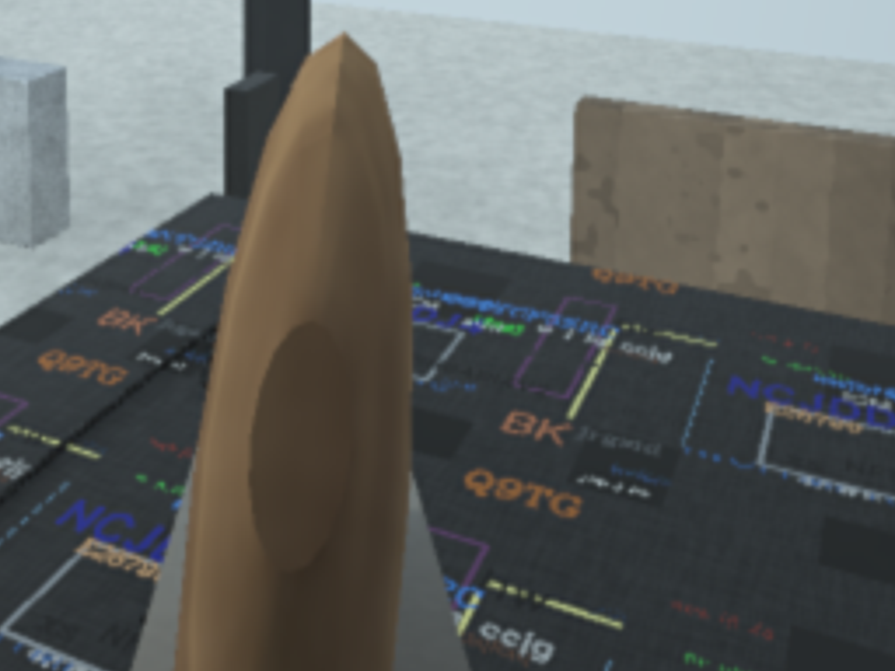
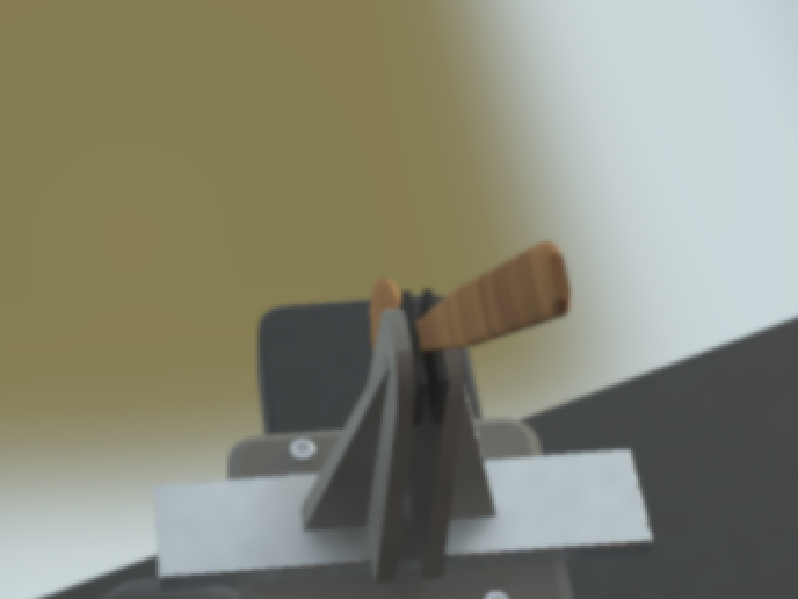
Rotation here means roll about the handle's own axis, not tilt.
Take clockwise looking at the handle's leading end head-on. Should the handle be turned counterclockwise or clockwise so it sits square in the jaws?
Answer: clockwise
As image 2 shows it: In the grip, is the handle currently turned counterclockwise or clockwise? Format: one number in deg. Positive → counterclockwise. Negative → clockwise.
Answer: +6
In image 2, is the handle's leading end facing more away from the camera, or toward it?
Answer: toward
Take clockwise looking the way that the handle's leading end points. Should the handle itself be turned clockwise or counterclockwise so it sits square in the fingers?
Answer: counterclockwise
